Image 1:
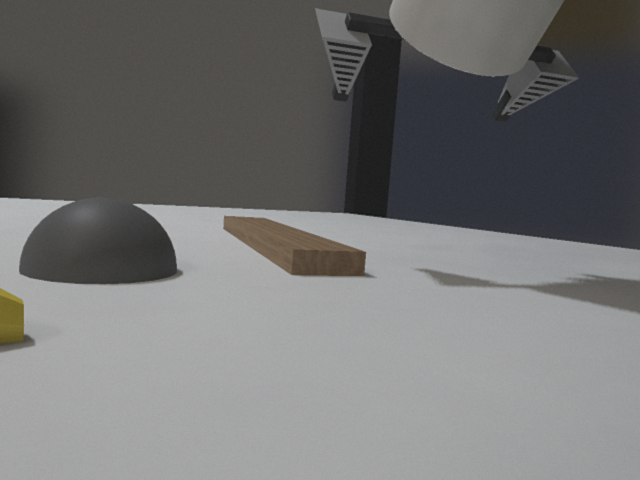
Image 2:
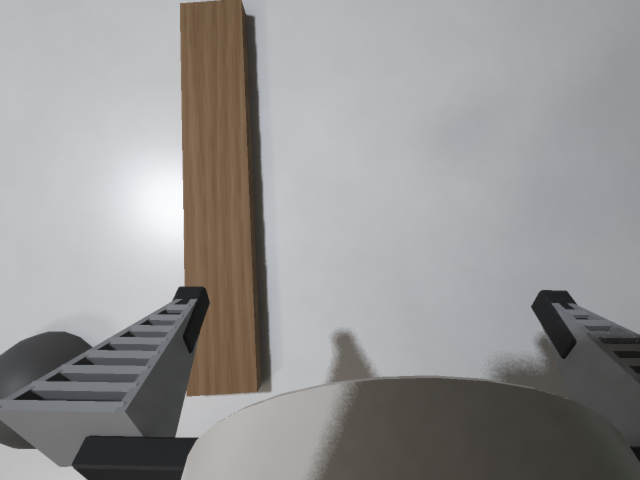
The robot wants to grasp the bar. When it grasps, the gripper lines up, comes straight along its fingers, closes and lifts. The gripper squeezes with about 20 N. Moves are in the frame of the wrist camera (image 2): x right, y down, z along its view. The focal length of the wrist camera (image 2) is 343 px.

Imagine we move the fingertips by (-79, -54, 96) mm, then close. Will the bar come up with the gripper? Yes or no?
Yes
